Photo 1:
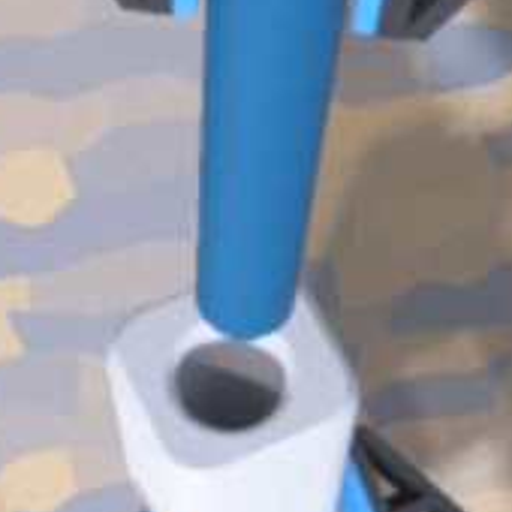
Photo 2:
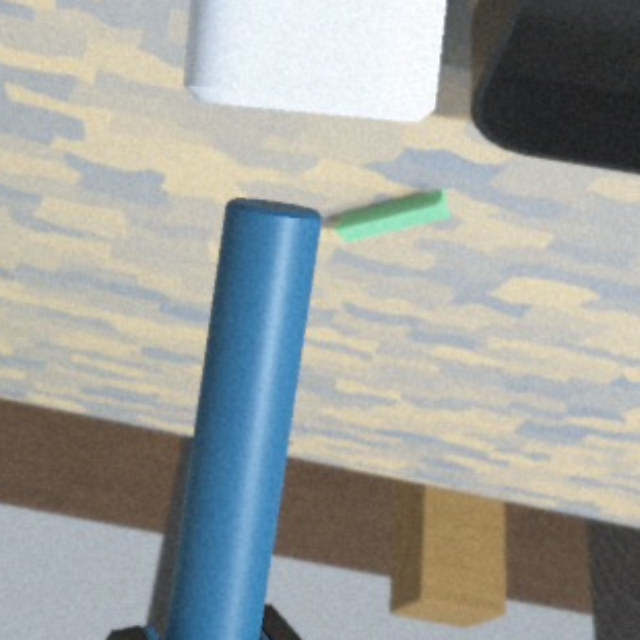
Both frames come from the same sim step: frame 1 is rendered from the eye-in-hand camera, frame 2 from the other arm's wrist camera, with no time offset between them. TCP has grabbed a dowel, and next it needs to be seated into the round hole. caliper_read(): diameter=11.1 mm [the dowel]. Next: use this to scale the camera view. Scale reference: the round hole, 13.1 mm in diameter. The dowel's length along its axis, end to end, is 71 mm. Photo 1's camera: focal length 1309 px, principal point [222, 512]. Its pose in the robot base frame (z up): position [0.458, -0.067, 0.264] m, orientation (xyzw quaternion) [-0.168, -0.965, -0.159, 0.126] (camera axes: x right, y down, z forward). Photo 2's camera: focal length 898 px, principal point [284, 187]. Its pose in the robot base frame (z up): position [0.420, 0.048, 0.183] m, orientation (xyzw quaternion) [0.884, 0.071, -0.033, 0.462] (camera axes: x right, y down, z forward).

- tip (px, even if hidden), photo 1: [244, 298]
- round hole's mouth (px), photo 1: [230, 375]
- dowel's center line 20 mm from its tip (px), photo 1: [256, 191]
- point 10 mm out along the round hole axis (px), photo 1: [229, 334]
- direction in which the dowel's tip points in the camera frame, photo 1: [-0.04, 0.36, 0.93]
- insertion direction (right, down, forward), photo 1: [0.01, 0.35, 0.94]
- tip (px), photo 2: [274, 205]
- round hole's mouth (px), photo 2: [312, 112]
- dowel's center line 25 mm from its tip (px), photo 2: [244, 417]
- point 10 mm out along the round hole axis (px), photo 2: [303, 202]
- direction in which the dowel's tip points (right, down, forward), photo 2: [0.14, -0.99, -0.08]
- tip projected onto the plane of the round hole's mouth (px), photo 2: [283, 109]
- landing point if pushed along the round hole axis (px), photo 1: [244, 344]
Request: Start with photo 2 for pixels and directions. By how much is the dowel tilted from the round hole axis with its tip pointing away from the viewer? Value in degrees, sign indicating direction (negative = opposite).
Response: 1
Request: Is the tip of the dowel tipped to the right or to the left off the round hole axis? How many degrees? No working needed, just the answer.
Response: right, 3°
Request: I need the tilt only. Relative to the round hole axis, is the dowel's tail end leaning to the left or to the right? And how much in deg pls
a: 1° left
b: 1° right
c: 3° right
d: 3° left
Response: d
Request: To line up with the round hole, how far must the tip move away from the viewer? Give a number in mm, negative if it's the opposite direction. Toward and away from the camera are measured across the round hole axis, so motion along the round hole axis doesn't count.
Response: -3
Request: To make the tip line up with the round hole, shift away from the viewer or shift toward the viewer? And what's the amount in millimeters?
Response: toward, 3 mm
